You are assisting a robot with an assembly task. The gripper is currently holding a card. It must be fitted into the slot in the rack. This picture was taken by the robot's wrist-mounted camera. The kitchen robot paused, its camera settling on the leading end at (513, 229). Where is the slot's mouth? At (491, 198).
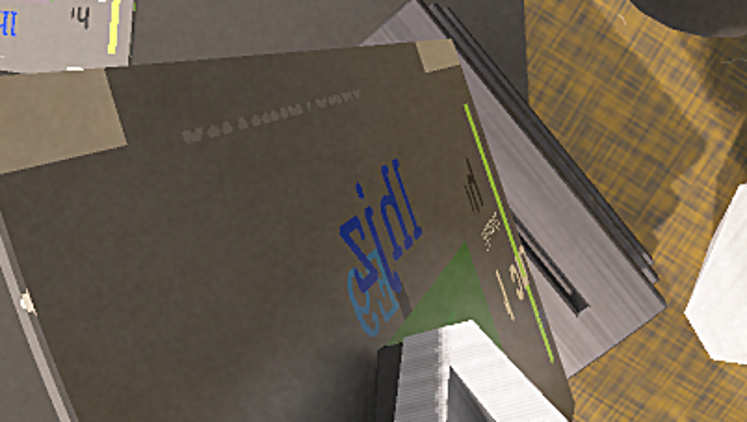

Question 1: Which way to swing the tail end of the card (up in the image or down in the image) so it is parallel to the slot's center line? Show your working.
Leading end at (513, 229)
30 mm back along its center line: (474, 301)
If it were straight, that would be at (487, 292)
The difference has a component of 10.5 px down in the image
At about 9.51 px/mm, that's 10.5 / 9.51 = 1.1 mm
Its tail end leans asin(1.1 / 30) = 2° that way, so its leading end points up in the image
So: Up

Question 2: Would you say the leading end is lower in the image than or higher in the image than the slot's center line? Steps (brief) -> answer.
Leading end at (513, 229), slot at (491, 198)
Gap along the axis ≈ 40.7 mm
Pushed straight in, it lands at (532, 183)
Its miss has a component of 15.8 px up in the image
Scale that way ≈ 5.36 px/mm
Offset = 15.8 / 5.36 = 2.9 mm
So: Higher

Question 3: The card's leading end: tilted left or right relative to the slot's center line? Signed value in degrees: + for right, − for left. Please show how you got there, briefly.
Leading end at (513, 229)
30 mm back along its center line: (474, 301)
If it were straight, that would be at (487, 292)
The difference has a component of 13.2 px left
At about 10.03 px/mm, that's 13.2 / 10.03 = 1.3 mm
Its tail end leans asin(1.3 / 30) = 2° that way, so its leading end points right
So: +2

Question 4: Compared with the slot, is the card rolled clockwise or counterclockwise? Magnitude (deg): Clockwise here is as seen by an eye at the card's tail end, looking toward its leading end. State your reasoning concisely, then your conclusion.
Across its leading end, its midline runs from (452, 49) to (569, 395)
Matched to the slot, that would run from (395, 82) to (628, 368)
So it's rolled about 20° clockwise
So: 20 degrees clockwise

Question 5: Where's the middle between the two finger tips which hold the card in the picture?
(410, 409)

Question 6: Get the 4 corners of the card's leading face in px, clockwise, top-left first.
(449, 50), (455, 48), (572, 394), (566, 396)

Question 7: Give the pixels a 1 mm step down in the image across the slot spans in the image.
5.3

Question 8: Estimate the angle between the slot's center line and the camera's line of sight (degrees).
12
